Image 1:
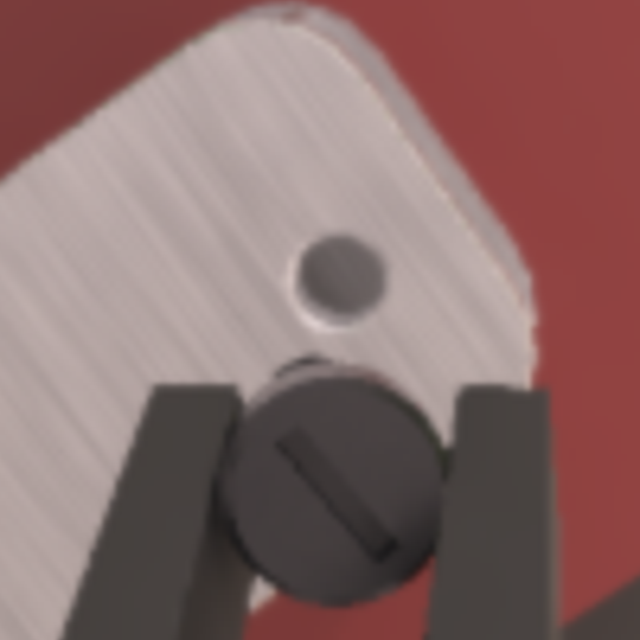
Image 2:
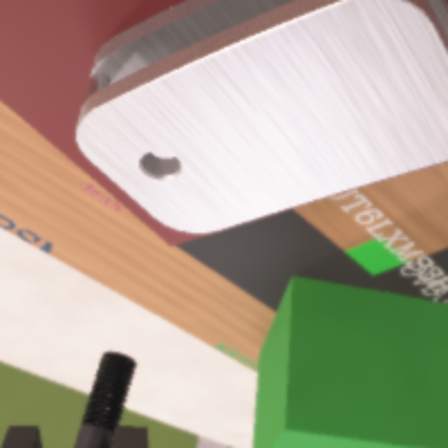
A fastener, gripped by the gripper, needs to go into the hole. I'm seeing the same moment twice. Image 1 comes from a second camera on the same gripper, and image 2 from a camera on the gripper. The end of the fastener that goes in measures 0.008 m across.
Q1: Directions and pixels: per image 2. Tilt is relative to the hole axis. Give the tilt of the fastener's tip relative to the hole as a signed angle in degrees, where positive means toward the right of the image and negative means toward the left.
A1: +7°
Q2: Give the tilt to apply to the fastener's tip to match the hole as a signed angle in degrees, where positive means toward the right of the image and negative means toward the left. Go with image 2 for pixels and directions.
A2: -7°
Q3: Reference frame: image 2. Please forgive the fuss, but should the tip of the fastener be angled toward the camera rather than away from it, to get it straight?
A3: No
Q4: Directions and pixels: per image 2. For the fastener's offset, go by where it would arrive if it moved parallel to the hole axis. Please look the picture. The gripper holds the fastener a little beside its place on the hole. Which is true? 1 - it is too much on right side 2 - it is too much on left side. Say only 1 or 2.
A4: 2
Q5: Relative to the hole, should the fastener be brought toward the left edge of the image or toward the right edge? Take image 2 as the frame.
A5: It should be brought toward the right edge.
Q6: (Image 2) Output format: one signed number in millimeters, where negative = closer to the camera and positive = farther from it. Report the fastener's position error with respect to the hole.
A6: 1.1
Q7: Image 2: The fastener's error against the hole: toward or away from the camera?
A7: Away
